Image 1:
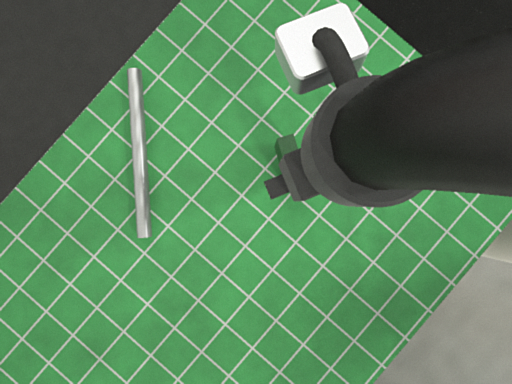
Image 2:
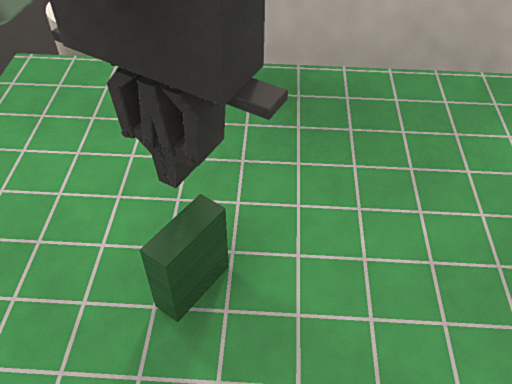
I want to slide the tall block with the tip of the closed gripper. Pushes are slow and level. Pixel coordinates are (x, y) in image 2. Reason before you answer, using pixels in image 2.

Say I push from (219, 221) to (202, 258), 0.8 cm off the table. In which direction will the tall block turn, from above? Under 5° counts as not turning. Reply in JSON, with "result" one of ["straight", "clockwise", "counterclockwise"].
Center of mass: (188, 259)
The line of the push goes through the center of mass.
That leaves almost no lever to turn it.
Answer: {"result": "straight"}
